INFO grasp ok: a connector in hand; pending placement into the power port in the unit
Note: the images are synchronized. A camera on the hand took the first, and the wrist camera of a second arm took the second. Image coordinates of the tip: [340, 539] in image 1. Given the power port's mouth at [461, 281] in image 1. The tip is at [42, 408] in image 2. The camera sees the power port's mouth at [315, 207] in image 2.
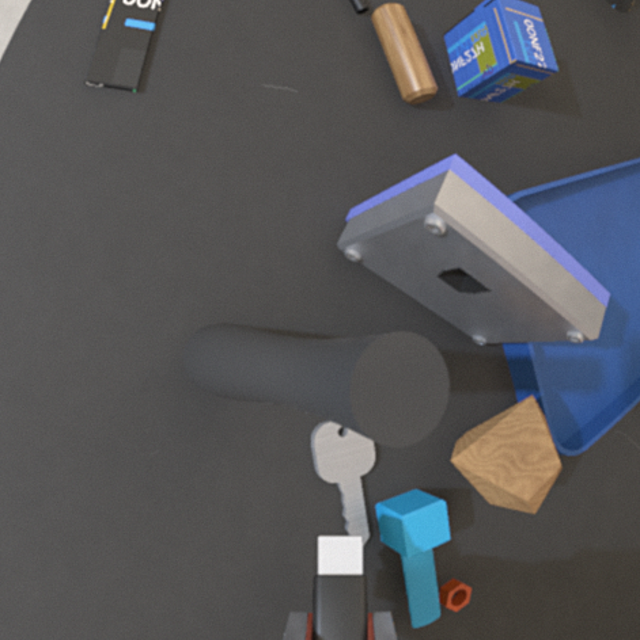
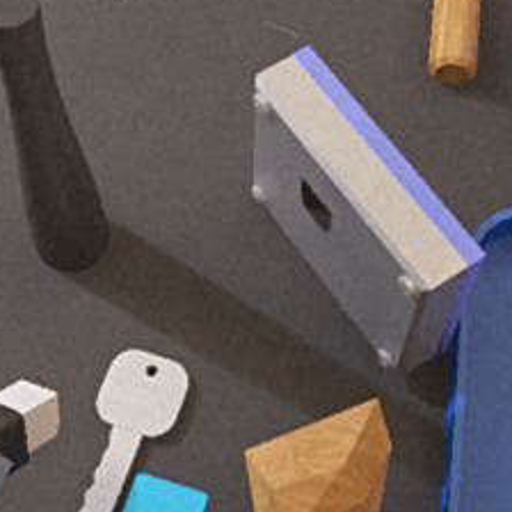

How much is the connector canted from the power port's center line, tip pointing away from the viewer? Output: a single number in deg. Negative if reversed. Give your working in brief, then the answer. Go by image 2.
If it were straight, the connector would be seen about 88° from end-on
It's seen about 55° from end-on
Its tail end leans 88 - 55 = 33° toward the viewer, so its tip points away from the viewer
Answer: +33
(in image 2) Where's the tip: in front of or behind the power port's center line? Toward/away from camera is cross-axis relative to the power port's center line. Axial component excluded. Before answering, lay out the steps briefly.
Image 2: tip at [42, 408], power port at [315, 207]
Image 1: tip at [340, 539], power port at [461, 281]
Let g be the gap along the axis, d the offset away from image 2's camera, and s the offset downward in image 2
s ≈ 8.4 mm
In image 2 it looks 88.6 mm out along the axis: 0.95 g + 0.32 d = 88.6
In image 1 it looks -1.9 mm across the axis (right is positive): -0.81 d + 0.58 s = -1.9
Solving: g = 90.4 mm, d = 8.4 mm
Answer: Behind
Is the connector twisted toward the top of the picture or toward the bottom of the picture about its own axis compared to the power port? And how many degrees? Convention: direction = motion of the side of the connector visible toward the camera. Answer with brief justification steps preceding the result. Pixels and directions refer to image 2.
Across its tip, its midline runs from [39, 386] to [44, 429]
Matched to the power port, that would run from [49, 393] to [35, 422]
So it's rolled about 32° toward the top of the picture
Answer: 32 degrees up
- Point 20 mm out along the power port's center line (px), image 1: [439, 336]
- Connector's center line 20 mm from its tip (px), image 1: [340, 600]
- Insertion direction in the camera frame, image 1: [0.42, -0.86, 0.30]
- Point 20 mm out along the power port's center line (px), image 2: [256, 243]
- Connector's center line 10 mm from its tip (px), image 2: [13, 425]
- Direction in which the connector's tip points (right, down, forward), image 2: [0.57, -0.31, 0.76]
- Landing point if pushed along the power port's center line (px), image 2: [323, 238]
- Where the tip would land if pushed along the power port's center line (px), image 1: [451, 292]
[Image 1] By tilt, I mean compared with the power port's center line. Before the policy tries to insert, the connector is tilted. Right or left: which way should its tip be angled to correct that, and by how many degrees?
Right, 25 degrees
